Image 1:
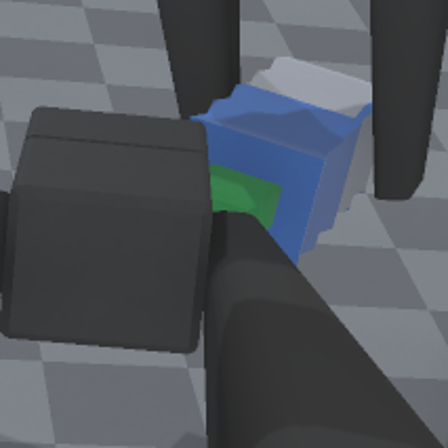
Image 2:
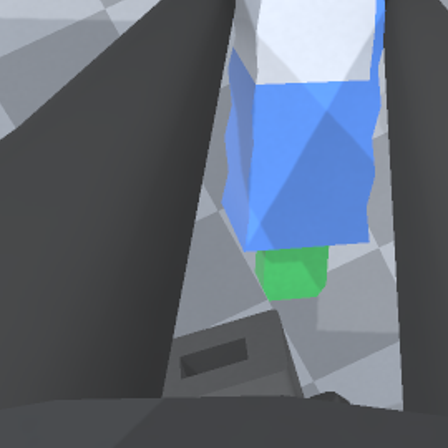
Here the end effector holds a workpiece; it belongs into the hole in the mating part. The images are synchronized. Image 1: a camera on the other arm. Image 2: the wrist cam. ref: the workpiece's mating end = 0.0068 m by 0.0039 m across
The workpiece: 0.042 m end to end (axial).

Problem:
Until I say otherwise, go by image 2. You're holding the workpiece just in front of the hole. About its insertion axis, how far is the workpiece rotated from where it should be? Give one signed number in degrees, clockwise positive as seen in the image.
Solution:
-8°
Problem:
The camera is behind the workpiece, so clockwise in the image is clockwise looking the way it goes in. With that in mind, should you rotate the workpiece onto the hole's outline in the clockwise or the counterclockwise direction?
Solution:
Rotate it in the clockwise direction.
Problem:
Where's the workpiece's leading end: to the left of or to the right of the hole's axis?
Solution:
Right
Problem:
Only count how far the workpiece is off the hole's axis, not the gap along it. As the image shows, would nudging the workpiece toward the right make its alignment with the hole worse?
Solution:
Yes
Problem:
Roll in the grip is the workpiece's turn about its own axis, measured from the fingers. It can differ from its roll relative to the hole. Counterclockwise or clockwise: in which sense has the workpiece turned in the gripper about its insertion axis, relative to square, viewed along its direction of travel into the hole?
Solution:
Counterclockwise
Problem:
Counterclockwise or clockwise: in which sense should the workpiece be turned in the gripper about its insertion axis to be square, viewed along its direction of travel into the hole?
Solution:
Clockwise
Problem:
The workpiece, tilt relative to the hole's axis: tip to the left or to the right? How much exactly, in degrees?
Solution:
18° left
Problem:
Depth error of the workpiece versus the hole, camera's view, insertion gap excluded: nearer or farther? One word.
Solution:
farther
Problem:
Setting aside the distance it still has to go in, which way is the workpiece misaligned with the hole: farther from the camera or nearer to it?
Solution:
Farther
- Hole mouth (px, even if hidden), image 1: (113, 181)
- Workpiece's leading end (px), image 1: (217, 216)
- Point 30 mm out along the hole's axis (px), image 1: (121, 96)
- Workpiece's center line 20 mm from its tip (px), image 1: (275, 164)
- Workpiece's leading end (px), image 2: (289, 291)
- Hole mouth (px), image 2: (213, 358)
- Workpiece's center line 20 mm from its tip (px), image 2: (300, 117)
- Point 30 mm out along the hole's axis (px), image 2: (129, 104)
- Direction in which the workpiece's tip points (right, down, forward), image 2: [-0.08, 0.94, 0.32]
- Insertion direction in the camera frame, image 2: [0.23, 0.90, 0.36]
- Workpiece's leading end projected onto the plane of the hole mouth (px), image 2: (296, 315)
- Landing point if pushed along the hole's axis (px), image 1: (218, 227)
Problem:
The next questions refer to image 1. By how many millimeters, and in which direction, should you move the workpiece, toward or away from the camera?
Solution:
4.2 mm toward the camera
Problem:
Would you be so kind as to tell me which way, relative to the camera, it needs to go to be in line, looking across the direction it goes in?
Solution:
Toward the camera
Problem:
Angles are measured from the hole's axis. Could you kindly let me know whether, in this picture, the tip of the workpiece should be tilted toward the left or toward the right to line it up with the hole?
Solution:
The tip should be tilted toward the right.
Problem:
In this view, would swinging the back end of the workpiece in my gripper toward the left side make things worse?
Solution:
No
